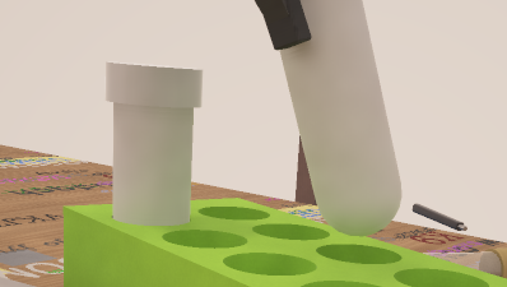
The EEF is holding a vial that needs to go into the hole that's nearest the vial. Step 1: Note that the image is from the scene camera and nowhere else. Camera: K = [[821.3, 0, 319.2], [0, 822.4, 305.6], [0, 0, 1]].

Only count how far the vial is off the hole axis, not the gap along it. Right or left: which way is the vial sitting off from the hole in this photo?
right
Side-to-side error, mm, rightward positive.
2 mm
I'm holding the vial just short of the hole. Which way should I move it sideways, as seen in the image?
Left.
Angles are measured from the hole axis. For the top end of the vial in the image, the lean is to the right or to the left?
left
